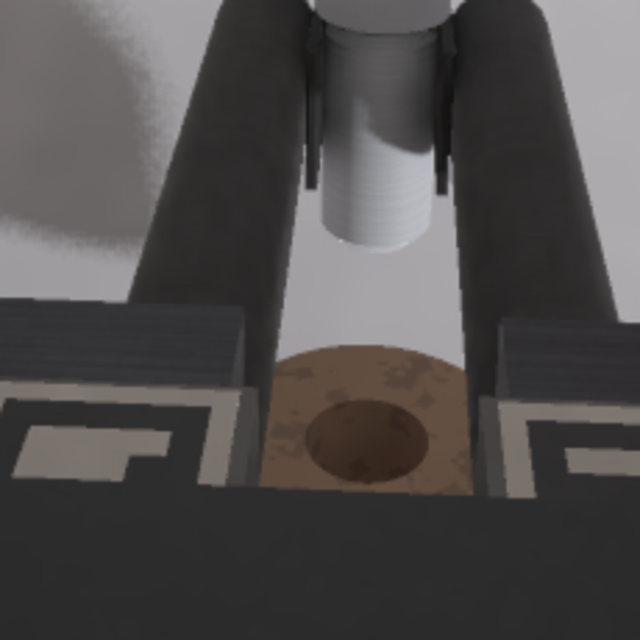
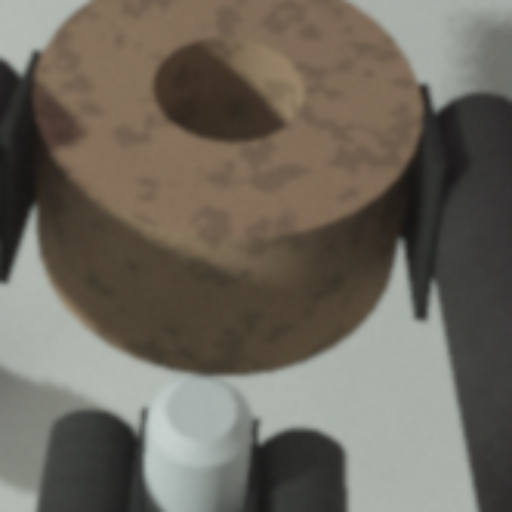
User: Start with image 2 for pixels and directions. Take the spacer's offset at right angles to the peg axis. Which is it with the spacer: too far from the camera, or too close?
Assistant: Too far from the camera, 2.1 mm.
